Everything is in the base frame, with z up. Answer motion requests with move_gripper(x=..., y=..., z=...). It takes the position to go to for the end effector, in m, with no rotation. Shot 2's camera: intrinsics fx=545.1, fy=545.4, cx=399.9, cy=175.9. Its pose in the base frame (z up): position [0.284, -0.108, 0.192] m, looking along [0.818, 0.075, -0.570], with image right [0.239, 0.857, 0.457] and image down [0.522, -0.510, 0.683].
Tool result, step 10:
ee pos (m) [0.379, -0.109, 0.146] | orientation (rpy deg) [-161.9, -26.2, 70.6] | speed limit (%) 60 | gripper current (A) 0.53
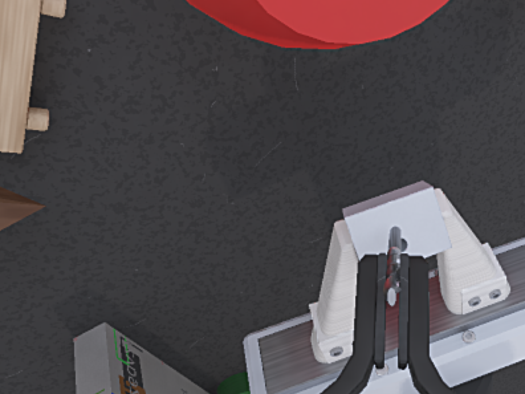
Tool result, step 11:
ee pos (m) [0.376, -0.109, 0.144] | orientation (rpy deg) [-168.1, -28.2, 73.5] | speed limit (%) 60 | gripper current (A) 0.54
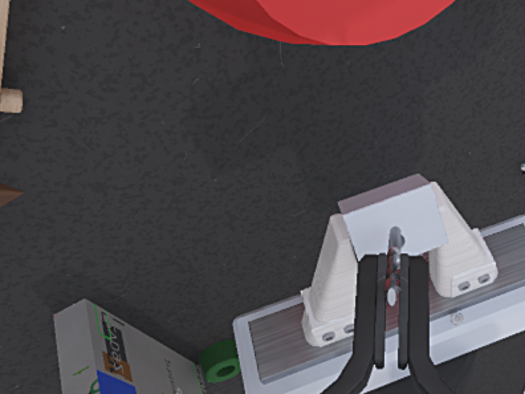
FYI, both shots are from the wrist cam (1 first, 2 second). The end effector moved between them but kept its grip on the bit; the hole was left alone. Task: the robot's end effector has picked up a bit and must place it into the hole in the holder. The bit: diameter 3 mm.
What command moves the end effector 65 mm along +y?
move_gripper(x=0.376, y=-0.044, z=0.144)

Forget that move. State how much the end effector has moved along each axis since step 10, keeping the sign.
[-0.003, 0.000, -0.002]
